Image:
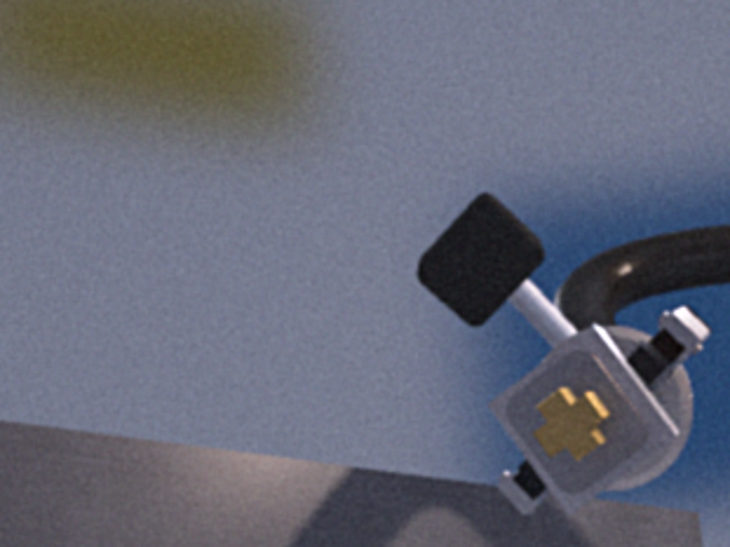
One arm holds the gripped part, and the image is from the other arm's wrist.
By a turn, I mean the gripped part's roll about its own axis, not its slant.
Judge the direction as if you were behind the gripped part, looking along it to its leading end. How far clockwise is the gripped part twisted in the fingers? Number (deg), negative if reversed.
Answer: -8
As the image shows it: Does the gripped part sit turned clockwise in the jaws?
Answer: yes
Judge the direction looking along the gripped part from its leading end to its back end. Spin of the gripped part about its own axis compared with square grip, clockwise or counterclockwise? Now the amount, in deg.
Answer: clockwise, 8°
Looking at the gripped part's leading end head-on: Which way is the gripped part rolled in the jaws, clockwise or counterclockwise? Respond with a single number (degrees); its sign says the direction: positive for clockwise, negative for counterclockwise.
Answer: +8
